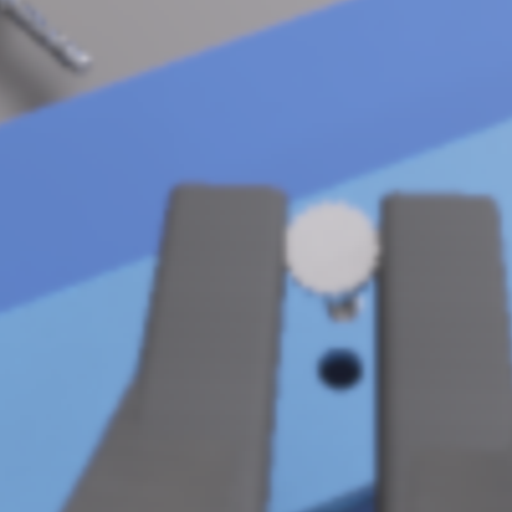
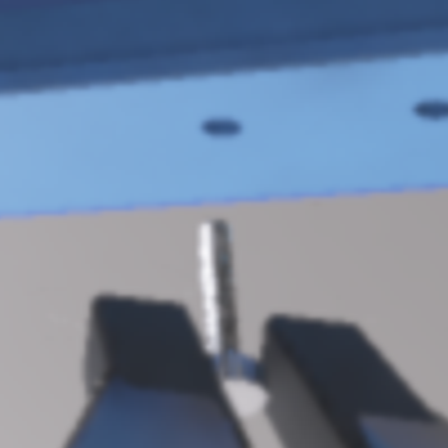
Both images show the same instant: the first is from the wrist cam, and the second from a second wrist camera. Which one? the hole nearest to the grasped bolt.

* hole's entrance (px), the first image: (340, 369)
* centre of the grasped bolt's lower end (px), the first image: (343, 307)
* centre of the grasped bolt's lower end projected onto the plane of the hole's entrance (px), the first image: (341, 353)
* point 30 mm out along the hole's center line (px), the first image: (349, 215)
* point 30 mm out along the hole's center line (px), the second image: (211, 427)

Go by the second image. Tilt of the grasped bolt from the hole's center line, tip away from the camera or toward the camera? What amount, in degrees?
away, 9°

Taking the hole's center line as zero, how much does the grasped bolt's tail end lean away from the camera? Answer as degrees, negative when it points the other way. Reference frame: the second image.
-9
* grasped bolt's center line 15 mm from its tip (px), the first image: (333, 259)

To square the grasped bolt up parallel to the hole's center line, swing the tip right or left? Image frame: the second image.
right

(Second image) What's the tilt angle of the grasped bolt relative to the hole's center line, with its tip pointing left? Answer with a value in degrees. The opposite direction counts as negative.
6
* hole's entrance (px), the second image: (221, 127)
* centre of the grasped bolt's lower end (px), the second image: (215, 226)
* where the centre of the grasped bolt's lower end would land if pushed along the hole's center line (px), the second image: (218, 134)

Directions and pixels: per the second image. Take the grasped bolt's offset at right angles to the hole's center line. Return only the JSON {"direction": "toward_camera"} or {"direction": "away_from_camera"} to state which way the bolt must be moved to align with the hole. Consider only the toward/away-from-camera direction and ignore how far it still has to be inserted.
{"direction": "toward_camera"}

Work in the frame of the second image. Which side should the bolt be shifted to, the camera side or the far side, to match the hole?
The camera side, 1.5 mm.

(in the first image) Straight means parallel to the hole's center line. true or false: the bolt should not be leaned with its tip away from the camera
true

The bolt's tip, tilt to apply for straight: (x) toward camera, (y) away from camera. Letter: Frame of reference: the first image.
x
